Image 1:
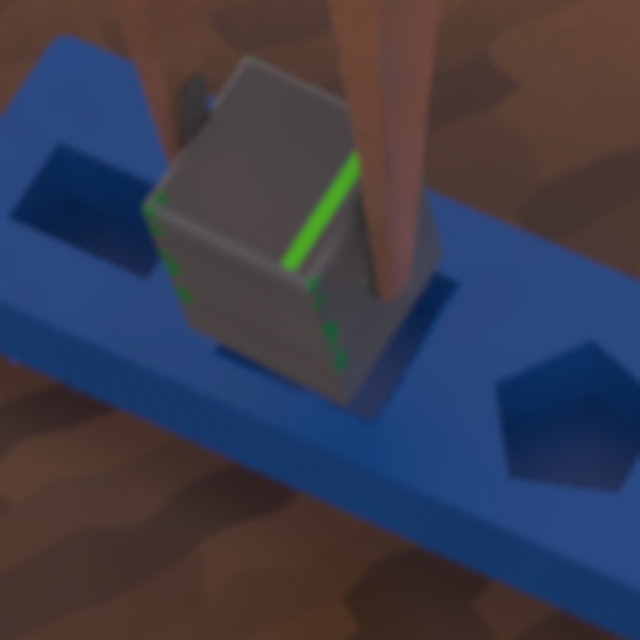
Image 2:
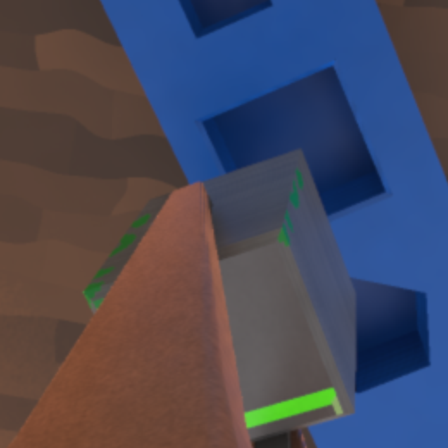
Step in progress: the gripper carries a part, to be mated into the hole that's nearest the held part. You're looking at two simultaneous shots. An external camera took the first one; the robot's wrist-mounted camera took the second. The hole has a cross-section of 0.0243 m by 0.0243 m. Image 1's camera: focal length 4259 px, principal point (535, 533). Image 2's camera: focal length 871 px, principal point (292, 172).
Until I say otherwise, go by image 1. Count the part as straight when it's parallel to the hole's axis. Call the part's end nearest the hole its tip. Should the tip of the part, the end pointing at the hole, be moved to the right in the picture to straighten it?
No
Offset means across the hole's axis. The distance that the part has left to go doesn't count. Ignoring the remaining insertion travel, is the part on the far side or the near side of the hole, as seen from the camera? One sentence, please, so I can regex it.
It is on the near side.
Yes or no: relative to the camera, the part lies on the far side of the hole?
No
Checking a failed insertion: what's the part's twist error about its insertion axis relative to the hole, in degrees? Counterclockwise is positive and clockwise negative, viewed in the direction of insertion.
-3°
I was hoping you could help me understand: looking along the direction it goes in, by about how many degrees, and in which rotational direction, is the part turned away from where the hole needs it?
3° clockwise
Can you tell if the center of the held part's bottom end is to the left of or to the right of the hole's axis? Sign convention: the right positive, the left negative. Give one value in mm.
-2
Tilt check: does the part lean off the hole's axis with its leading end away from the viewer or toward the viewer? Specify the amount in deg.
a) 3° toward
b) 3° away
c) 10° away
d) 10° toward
b
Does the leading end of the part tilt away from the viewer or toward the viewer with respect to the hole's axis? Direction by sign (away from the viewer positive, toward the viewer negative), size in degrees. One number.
3
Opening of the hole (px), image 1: (335, 313)
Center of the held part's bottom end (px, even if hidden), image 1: (317, 295)
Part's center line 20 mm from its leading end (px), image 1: (294, 223)
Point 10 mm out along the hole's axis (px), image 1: (330, 274)
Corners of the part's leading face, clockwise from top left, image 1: (290, 193), (433, 263), (345, 399), (201, 327)
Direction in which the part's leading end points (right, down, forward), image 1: [0.10, 0.40, 0.91]
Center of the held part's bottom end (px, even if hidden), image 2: (254, 244)
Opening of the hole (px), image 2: (295, 158)
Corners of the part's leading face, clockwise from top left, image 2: (160, 201), (297, 155), (347, 286), (214, 327)
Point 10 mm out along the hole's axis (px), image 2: (296, 174)
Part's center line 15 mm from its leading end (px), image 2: (241, 285)
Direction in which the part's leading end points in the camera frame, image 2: [0.07, -0.29, 0.95]
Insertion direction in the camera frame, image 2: [-0.02, -0.27, 0.96]
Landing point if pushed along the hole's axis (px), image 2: (256, 200)
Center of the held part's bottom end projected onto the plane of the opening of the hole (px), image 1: (330, 378)
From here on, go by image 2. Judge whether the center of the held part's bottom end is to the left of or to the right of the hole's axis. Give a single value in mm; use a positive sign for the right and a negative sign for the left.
-7
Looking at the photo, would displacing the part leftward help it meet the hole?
No
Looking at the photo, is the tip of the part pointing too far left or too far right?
It's pointing too far right.
